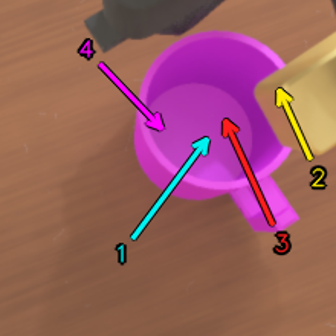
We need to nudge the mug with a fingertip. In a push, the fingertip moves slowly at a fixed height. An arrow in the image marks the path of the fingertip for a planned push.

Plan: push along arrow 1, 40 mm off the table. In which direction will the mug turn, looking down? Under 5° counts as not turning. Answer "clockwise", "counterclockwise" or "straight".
straight
